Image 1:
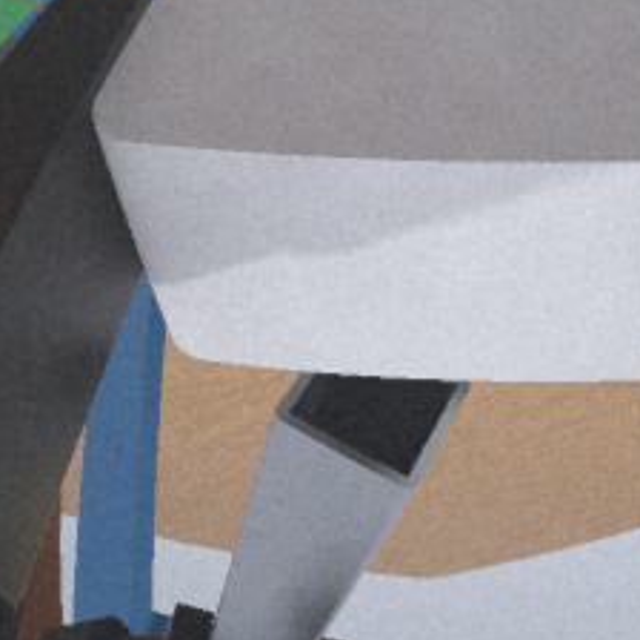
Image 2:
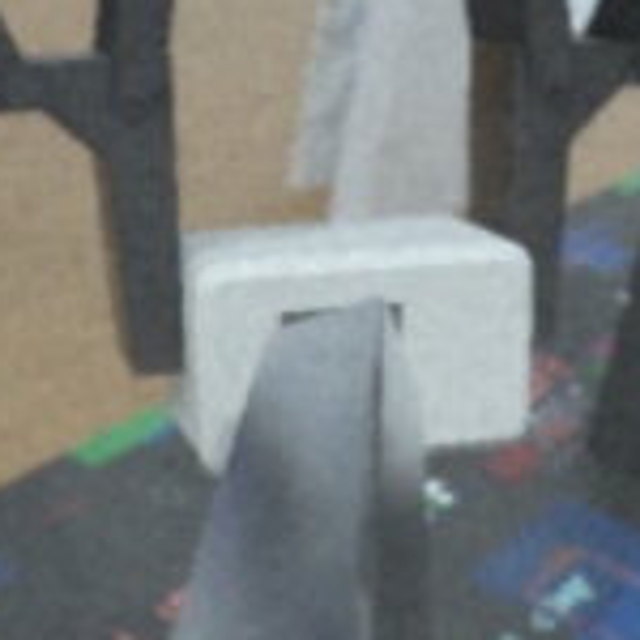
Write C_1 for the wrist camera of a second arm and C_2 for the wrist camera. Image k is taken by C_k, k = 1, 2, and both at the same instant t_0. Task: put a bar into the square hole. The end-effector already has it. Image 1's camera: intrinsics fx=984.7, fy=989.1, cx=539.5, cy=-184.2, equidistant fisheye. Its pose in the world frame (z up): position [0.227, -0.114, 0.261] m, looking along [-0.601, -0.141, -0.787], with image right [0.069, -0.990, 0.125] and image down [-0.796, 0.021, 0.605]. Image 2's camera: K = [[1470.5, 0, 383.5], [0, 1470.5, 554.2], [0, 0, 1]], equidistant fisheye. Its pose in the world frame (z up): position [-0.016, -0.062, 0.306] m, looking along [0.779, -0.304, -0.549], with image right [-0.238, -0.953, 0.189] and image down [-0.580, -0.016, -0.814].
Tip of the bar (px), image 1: [376, 399]
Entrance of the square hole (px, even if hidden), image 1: [417, 250]
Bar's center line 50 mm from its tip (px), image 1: [300, 564]
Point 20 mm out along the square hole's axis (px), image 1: [433, 377]
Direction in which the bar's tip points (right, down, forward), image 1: [0.32, -0.86, -0.39]
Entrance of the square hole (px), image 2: [343, 369]
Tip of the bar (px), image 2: [344, 371]
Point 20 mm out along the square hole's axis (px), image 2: [391, 411]
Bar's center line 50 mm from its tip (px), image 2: [324, 536]
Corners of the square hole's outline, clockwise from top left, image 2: [279, 312], [403, 302], [404, 423], [283, 436]
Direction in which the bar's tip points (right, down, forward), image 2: [0.01, -0.40, 0.92]
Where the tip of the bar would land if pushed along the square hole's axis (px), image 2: [305, 337]
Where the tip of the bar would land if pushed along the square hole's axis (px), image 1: [353, 288]
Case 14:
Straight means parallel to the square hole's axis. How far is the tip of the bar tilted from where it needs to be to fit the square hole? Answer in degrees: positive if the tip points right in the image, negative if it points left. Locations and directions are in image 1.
+18°
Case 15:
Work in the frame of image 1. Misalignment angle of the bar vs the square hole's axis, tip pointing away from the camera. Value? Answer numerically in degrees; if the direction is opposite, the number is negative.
-6
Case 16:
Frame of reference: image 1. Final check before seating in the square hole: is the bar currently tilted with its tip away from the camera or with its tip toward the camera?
It is tilted with its tip 6° toward the camera.
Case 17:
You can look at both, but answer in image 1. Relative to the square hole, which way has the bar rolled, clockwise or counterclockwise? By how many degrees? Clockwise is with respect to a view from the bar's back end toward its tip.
Counterclockwise, 19 deg
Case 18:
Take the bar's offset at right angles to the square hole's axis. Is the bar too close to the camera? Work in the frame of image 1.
Yes.
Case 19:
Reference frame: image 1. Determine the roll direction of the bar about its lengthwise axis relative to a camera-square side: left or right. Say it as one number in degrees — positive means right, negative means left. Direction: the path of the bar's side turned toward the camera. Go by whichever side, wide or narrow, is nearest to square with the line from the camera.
-6
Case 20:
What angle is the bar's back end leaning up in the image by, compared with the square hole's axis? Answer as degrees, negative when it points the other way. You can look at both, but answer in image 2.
-1
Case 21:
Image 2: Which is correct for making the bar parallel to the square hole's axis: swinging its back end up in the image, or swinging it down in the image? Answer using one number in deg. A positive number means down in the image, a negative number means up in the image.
-1
